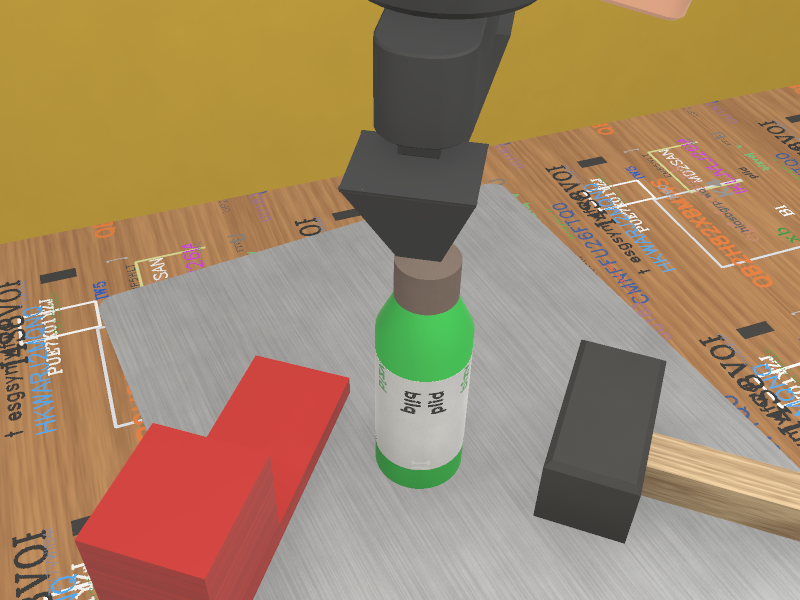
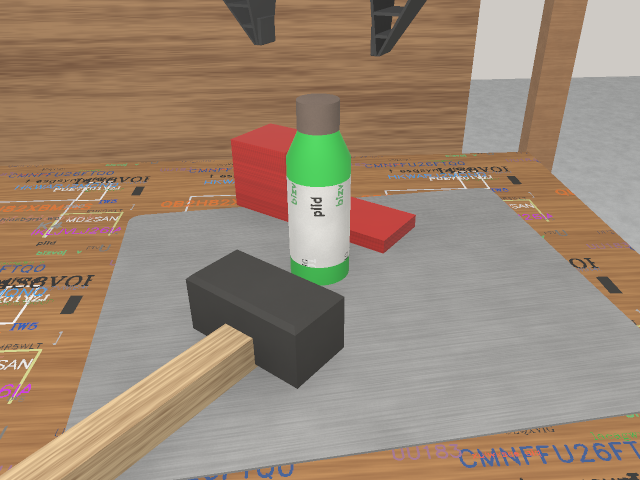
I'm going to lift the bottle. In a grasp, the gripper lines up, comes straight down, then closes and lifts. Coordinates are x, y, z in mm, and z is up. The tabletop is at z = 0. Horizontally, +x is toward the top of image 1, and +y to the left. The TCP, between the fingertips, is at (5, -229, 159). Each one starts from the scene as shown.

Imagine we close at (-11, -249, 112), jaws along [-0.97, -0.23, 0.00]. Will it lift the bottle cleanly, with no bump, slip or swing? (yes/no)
no

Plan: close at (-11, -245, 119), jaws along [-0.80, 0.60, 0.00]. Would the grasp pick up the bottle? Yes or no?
No

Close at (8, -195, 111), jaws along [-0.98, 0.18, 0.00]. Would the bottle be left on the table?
Yes.

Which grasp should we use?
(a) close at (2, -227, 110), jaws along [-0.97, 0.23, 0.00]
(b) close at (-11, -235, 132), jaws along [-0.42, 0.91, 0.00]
(a)

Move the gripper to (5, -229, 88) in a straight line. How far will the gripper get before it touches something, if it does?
All the way
